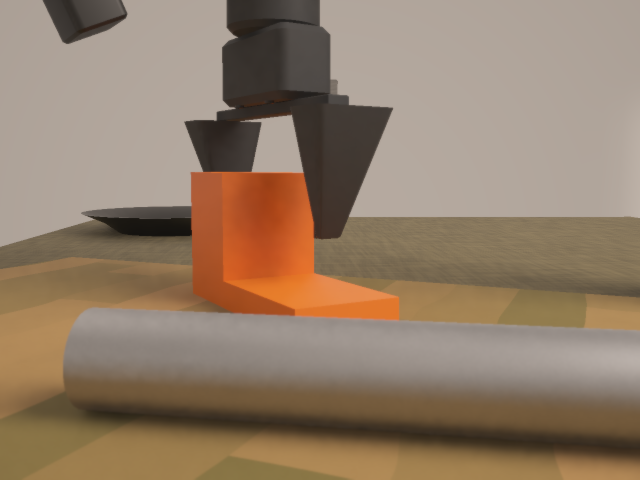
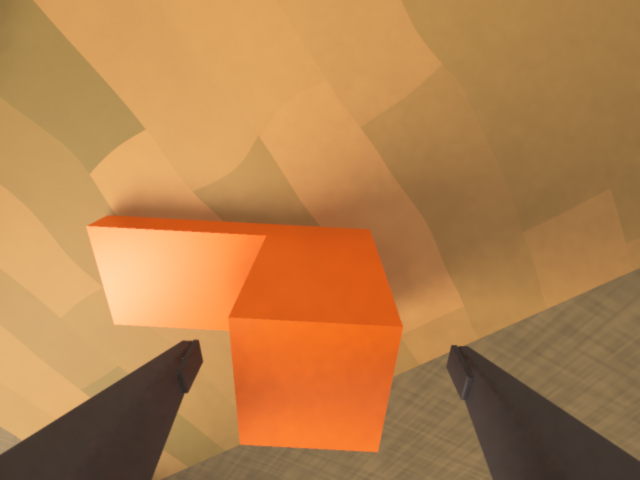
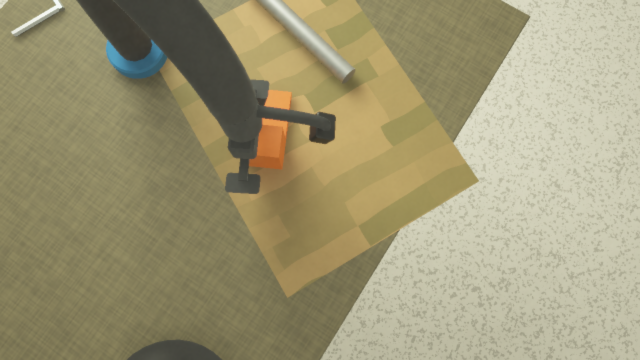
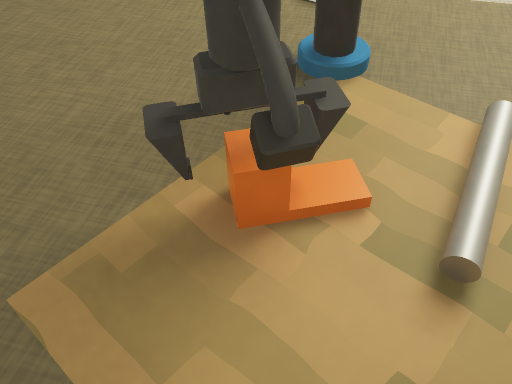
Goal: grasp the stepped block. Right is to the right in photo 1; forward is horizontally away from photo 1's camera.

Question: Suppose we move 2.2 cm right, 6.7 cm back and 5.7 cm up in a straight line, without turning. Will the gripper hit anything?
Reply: Yes.
